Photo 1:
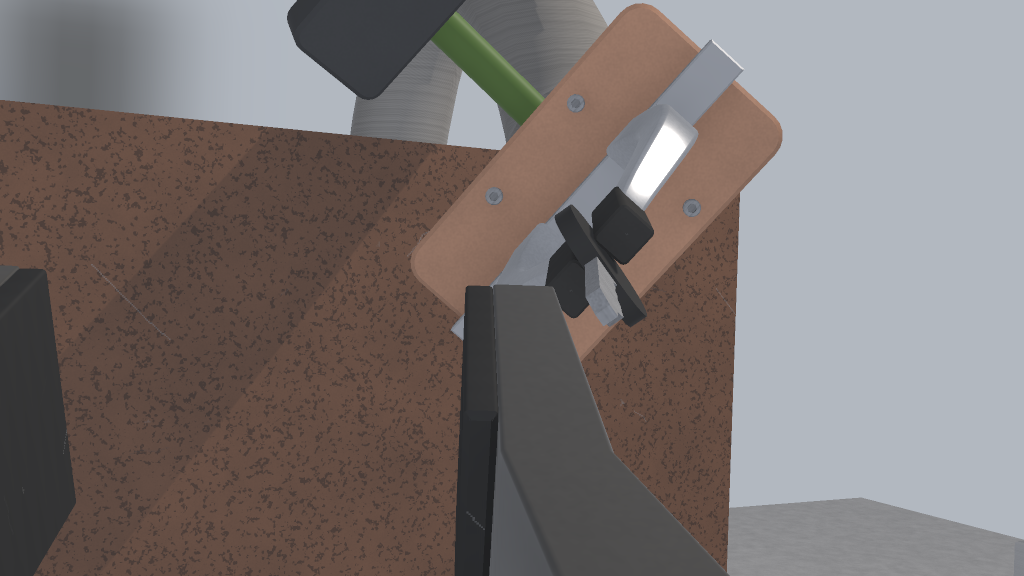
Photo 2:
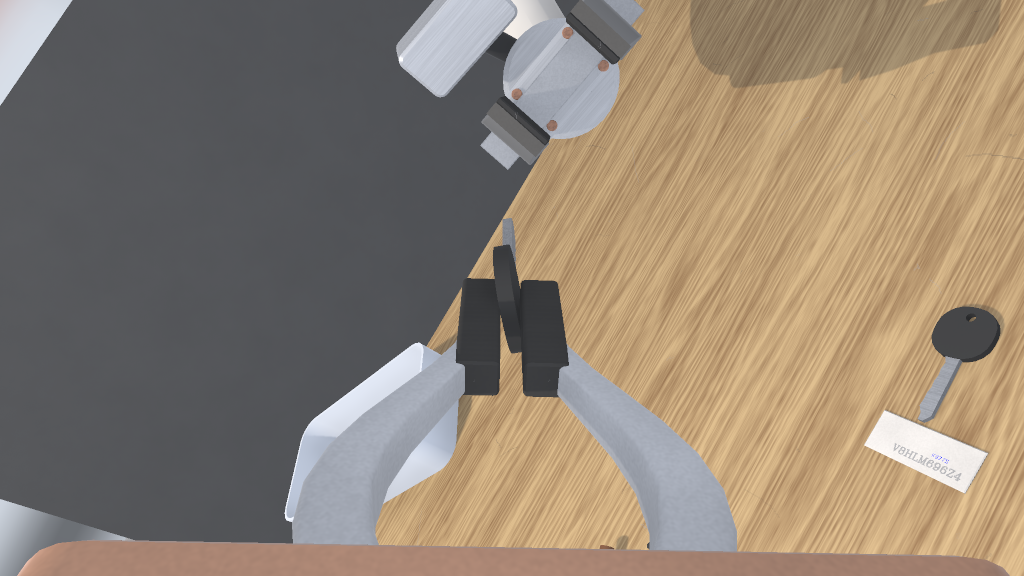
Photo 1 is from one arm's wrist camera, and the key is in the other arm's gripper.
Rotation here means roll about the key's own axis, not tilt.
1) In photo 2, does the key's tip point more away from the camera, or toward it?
away
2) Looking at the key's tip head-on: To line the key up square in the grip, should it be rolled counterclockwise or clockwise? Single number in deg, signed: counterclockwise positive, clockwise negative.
13
